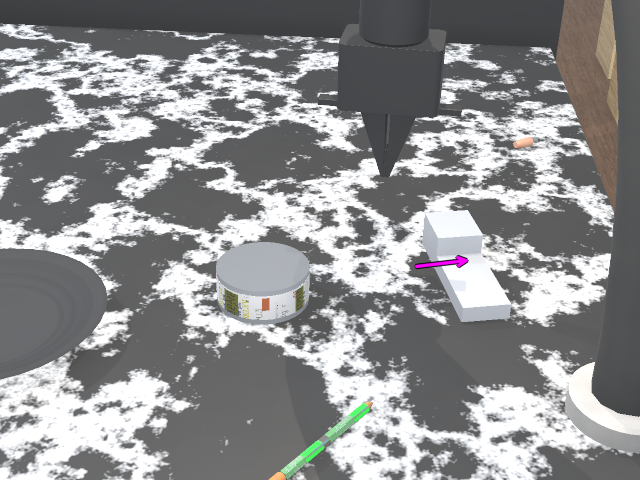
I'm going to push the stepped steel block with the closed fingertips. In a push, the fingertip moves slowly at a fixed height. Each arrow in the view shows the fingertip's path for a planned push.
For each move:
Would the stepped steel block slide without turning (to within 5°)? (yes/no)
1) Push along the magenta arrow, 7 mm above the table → no
